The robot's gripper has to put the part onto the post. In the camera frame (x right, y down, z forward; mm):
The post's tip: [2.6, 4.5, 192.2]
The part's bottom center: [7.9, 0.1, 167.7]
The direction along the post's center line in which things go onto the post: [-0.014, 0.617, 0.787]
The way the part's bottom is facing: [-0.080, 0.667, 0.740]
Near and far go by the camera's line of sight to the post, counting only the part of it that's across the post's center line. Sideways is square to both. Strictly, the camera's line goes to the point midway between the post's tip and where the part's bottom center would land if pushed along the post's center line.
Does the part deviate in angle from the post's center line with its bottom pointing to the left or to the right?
Left
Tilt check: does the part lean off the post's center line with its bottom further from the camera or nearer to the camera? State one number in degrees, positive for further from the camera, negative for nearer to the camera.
-4.2
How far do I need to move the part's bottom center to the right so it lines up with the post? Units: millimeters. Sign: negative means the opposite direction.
-5.7
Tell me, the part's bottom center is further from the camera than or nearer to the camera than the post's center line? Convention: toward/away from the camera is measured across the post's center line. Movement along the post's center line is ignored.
Nearer
